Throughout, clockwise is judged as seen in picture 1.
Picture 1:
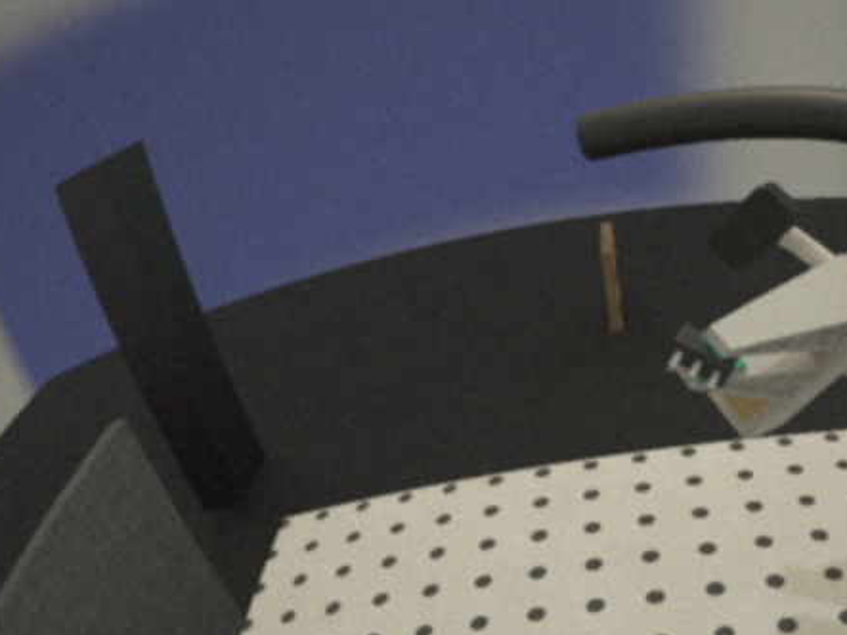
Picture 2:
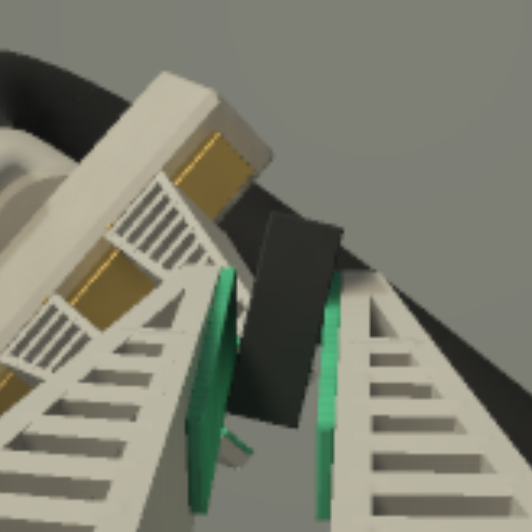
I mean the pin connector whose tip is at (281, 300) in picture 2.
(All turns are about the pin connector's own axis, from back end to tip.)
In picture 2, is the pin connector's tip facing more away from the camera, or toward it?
away

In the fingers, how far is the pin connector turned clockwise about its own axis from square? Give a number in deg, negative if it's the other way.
-11

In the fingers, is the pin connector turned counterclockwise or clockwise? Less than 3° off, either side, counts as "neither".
counterclockwise
